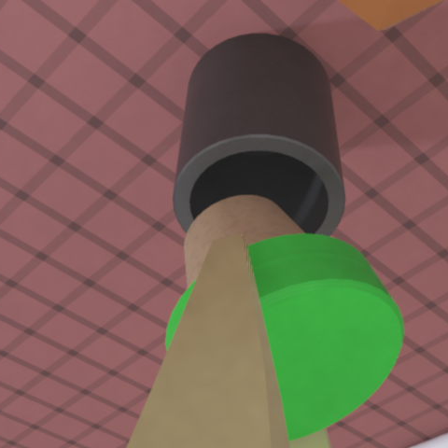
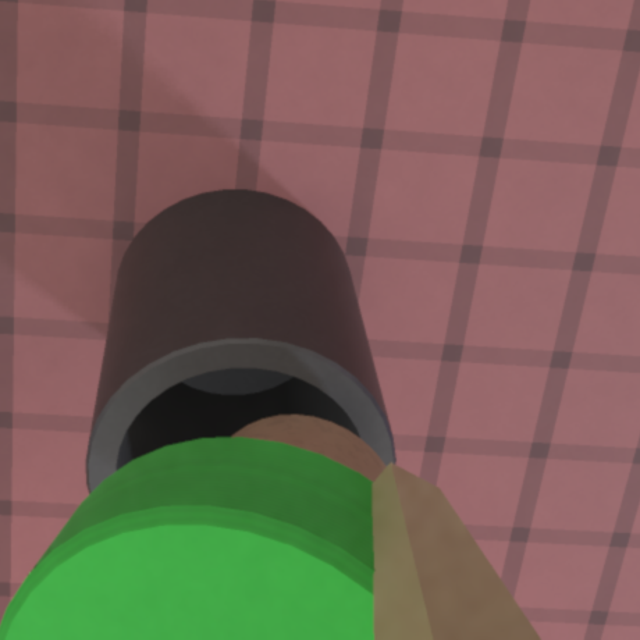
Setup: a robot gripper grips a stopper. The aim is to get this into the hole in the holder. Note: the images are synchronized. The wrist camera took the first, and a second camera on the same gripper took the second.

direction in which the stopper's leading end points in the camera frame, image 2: [0.23, -0.17, 0.96]
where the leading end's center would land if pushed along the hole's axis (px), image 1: (237, 222)
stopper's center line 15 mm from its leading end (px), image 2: (274, 589)
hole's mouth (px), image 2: (241, 474)
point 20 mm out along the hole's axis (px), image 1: (259, 278)

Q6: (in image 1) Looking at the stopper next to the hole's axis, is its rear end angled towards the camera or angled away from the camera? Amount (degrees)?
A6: 5 degrees towards

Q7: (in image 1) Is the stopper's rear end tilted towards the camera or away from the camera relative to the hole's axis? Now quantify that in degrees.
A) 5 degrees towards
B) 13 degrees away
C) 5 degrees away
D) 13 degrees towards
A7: A
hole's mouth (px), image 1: (259, 205)
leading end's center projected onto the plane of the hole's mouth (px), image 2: (297, 477)

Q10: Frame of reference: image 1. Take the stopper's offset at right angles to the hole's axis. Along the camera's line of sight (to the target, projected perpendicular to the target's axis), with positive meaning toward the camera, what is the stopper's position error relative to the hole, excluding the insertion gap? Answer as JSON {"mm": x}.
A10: {"mm": -4.7}

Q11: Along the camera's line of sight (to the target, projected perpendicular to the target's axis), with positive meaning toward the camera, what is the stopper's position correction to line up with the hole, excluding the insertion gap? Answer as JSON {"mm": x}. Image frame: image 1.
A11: {"mm": 4.7}

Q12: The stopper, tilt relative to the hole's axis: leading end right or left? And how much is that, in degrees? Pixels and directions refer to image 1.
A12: 18 degrees left

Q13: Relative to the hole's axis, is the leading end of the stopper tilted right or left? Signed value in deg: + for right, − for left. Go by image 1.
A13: -18
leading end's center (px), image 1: (236, 239)
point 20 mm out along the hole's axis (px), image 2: (247, 612)
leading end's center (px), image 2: (301, 509)
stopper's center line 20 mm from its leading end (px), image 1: (267, 305)

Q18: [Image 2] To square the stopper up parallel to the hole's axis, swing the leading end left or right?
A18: left

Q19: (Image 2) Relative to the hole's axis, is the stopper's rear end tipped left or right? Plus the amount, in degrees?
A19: 14 degrees left

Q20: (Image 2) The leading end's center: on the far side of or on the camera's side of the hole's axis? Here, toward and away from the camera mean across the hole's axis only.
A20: far side

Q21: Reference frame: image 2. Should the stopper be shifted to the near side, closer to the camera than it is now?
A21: Yes
